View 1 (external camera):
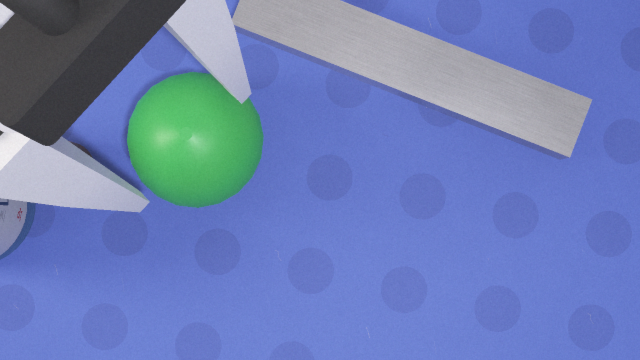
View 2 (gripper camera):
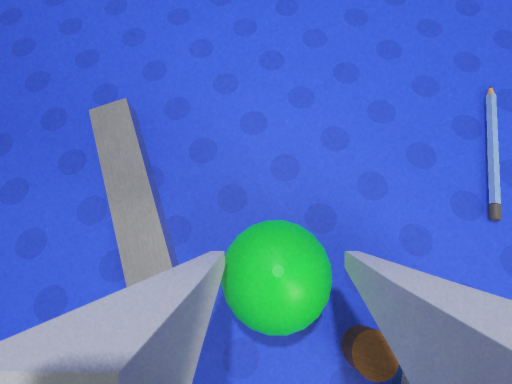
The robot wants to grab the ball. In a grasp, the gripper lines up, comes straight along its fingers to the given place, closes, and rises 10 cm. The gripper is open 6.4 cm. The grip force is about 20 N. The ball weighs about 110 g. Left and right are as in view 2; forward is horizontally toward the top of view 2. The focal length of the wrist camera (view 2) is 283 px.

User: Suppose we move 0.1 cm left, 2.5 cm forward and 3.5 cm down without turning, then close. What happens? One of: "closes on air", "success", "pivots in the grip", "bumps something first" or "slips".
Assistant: slips
